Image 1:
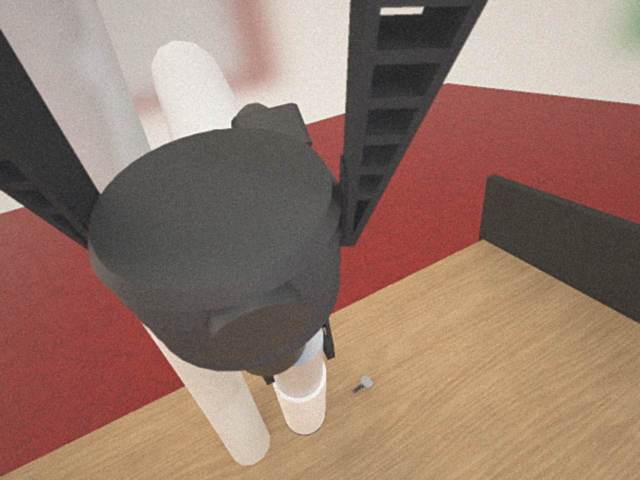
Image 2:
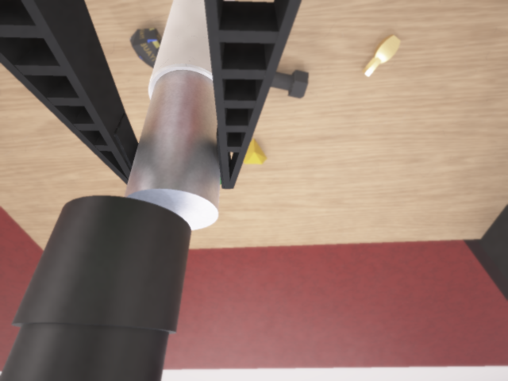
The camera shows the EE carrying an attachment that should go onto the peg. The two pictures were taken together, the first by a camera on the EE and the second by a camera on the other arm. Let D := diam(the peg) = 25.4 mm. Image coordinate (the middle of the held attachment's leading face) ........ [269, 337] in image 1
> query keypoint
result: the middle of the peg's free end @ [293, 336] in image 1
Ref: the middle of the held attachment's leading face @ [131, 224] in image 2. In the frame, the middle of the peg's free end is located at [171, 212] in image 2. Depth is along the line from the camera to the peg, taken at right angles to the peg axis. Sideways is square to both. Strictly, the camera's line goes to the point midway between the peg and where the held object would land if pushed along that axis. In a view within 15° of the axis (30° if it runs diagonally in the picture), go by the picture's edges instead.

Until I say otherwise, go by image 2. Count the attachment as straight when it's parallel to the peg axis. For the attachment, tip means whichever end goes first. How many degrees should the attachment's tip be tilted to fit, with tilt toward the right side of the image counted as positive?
-2°
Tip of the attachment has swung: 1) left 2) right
2
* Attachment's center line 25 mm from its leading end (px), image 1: [258, 308]
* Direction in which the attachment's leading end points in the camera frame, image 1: [0.04, 0.64, 0.77]
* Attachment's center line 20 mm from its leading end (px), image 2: [108, 306]
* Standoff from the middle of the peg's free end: 4.1 mm
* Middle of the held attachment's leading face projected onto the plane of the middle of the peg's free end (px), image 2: [135, 210]
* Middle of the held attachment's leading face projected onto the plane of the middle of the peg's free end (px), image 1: [270, 341]
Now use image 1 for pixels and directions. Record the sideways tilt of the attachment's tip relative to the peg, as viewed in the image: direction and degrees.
Right, 2°
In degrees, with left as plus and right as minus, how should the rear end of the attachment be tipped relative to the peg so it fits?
-2°
